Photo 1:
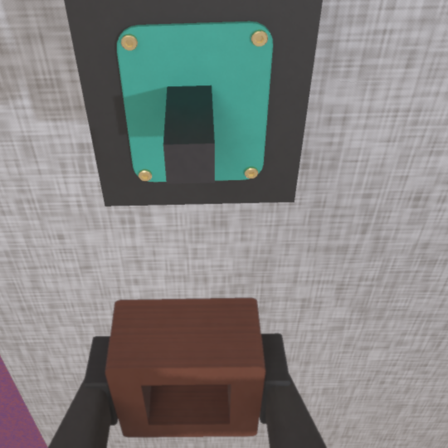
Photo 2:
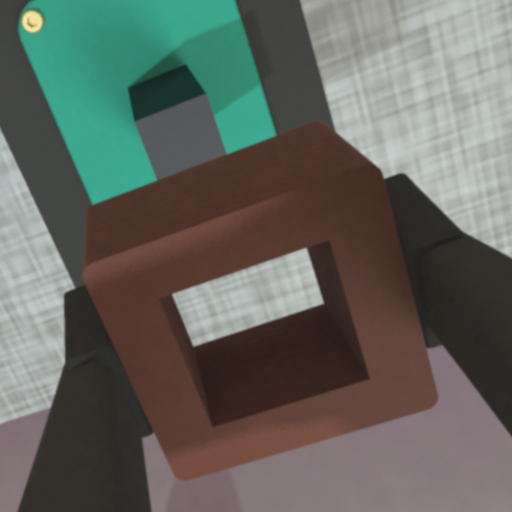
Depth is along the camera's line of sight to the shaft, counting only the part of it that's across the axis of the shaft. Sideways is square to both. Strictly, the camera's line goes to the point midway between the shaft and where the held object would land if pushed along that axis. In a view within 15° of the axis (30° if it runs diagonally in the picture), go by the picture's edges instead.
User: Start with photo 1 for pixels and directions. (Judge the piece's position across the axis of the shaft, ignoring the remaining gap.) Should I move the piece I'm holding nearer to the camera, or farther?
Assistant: I should move it nearer.
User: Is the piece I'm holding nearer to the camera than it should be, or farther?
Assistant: It's farther than it should be.
